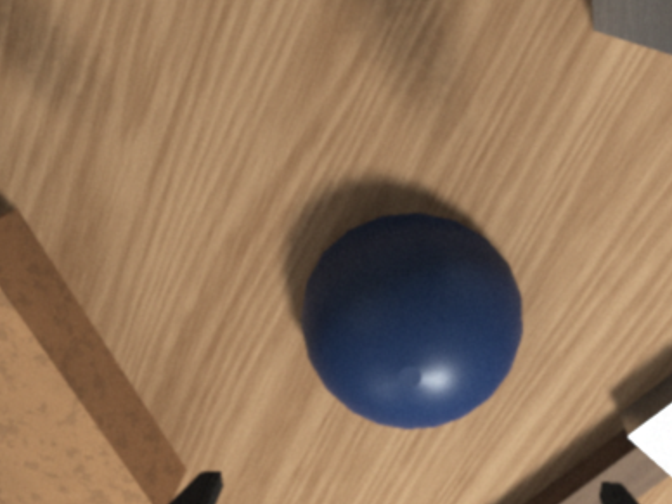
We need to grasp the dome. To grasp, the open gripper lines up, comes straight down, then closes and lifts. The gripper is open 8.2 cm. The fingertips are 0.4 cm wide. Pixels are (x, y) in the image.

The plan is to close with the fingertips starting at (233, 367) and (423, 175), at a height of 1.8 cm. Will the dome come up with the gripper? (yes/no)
no
